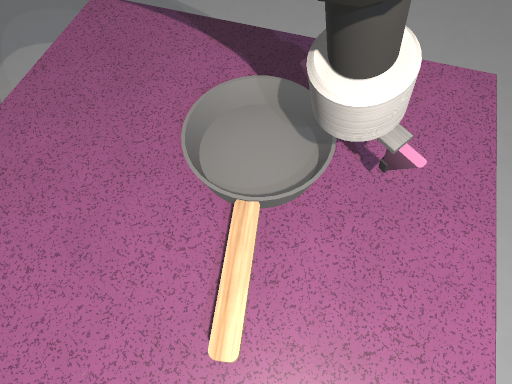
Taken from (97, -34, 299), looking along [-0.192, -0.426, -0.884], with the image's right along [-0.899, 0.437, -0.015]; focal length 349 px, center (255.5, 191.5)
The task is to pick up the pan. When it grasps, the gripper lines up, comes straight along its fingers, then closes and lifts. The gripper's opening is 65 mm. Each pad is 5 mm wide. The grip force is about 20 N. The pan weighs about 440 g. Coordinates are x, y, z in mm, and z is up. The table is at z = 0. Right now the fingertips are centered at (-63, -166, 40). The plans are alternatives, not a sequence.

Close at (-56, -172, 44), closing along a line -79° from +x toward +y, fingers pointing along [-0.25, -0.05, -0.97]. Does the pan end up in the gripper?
No

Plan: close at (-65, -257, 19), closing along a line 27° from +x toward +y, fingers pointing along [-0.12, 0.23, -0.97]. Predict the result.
It swings in the fingers, since they grip too far from its center of mass.
